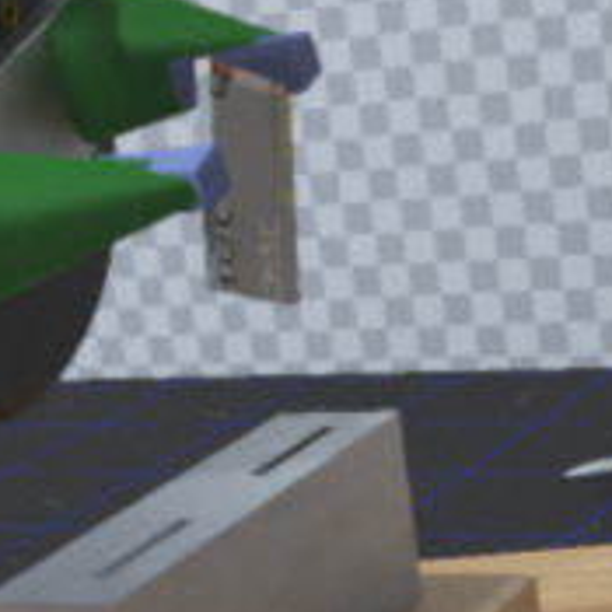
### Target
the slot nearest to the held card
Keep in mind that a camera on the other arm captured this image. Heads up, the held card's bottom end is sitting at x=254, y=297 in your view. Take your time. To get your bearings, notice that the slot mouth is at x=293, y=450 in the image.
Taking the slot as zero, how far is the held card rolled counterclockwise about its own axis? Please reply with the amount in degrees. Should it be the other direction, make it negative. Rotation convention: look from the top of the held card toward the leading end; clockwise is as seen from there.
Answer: 0
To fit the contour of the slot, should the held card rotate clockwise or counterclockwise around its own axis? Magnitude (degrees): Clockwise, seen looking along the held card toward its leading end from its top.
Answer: 0°
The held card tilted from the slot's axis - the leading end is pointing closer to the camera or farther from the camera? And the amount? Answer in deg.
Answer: 18° closer
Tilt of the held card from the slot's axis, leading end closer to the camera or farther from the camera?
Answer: closer
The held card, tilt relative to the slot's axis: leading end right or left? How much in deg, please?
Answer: 6° left
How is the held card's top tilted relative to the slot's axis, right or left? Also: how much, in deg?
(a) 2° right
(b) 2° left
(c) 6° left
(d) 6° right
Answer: d
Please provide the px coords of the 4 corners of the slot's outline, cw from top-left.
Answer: x=247, y=475, x=321, y=427, x=338, y=426, x=264, y=475
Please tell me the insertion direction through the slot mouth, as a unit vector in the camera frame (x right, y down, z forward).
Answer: [0.16, 0.95, 0.28]
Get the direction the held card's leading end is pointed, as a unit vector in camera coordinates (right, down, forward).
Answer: [0.04, 1.00, -0.03]
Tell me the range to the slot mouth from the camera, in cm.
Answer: 34.5 cm
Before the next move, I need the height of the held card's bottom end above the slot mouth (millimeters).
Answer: 22.7
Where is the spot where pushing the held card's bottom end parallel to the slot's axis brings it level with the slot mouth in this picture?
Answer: x=277, y=450
